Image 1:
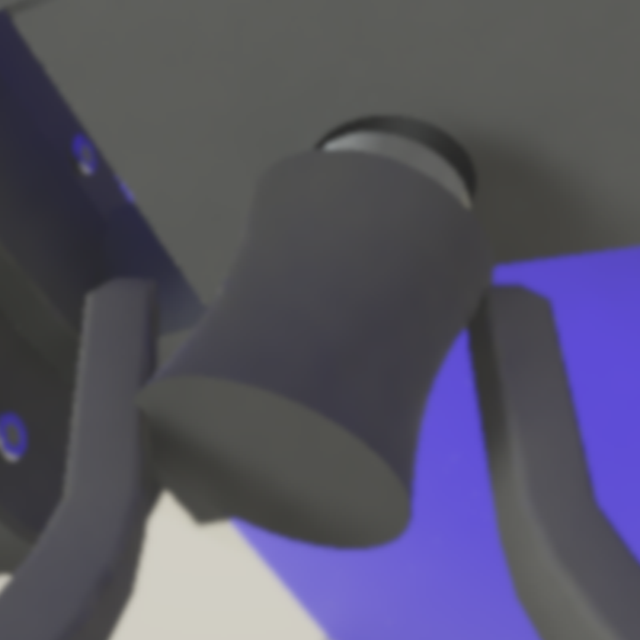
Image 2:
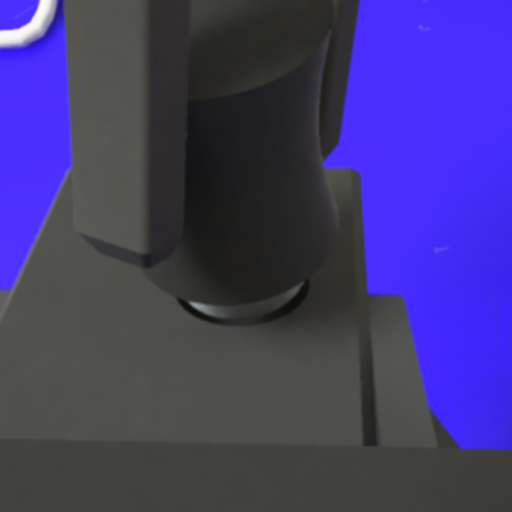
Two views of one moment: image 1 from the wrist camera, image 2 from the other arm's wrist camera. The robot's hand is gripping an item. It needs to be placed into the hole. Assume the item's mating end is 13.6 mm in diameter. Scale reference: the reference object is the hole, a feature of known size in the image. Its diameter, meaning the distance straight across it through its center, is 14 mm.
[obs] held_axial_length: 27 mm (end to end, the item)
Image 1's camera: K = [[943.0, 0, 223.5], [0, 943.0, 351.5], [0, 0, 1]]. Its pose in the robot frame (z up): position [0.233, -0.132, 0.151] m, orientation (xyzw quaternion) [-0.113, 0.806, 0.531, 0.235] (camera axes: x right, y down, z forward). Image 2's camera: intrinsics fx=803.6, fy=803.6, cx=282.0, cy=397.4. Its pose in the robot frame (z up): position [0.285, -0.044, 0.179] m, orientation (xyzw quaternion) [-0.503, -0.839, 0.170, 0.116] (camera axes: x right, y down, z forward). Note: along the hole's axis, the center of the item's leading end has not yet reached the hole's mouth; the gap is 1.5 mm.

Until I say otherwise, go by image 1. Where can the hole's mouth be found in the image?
(388, 182)

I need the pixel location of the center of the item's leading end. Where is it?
(389, 195)

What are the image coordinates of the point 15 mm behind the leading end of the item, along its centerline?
(326, 335)

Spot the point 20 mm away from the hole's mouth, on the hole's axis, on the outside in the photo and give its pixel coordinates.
(359, 380)

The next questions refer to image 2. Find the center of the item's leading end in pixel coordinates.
(242, 271)

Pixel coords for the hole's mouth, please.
(241, 283)

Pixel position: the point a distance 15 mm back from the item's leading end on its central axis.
(221, 150)

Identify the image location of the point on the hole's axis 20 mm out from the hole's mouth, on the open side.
(230, 93)

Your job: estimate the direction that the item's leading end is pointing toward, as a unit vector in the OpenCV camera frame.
[0.08, 0.57, 0.82]

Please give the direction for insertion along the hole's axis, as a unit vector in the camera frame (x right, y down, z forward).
[0.01, 0.72, 0.70]

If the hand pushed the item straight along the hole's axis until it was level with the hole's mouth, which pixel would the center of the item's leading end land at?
(242, 282)

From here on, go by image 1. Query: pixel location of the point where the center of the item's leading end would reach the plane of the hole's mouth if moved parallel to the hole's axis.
(390, 183)

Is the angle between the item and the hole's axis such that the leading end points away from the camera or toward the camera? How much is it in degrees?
1.5 degrees toward
